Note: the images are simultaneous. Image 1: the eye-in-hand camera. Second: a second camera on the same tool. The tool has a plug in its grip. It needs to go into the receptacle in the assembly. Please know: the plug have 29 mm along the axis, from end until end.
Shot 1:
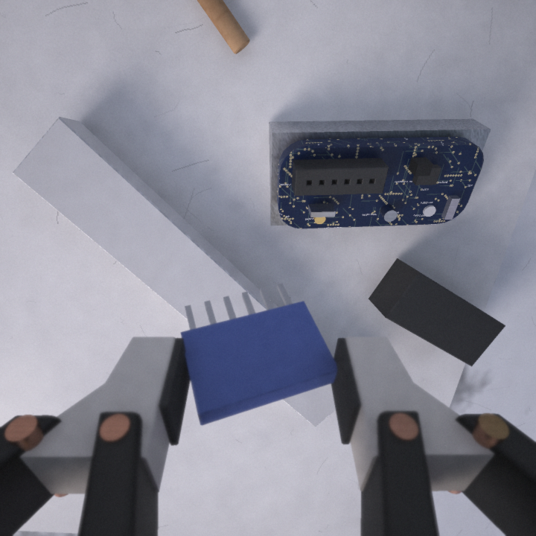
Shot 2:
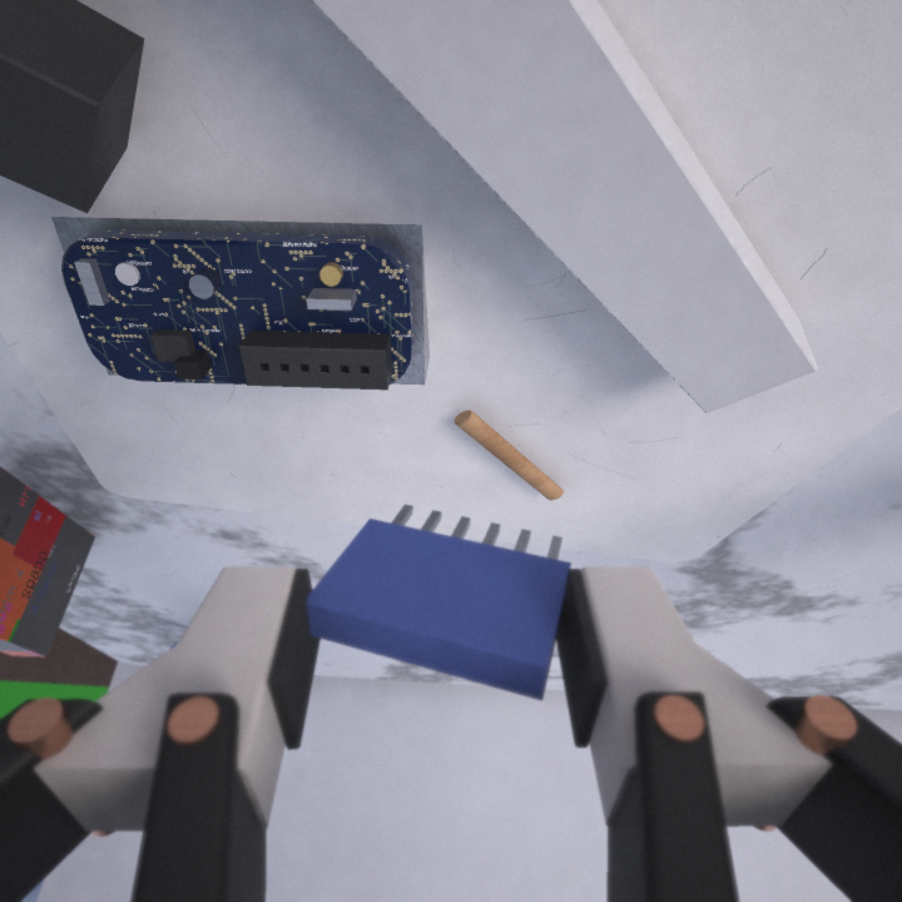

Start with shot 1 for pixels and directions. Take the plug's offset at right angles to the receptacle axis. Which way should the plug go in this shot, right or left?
It should go right.

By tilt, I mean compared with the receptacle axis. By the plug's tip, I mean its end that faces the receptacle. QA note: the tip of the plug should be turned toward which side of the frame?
Right

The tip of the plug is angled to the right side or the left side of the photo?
It is angled to the left side.

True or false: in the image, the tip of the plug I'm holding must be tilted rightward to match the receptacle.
True

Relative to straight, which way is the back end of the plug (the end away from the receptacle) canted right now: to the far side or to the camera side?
Far side
